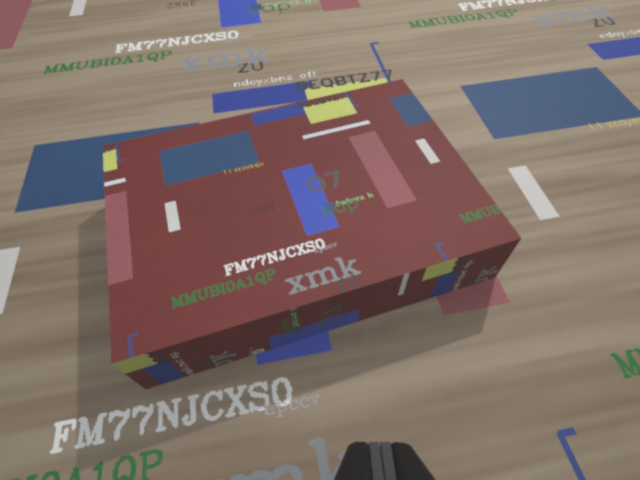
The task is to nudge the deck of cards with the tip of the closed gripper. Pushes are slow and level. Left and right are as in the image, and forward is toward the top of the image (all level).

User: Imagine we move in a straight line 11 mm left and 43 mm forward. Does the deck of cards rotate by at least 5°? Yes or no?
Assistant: No
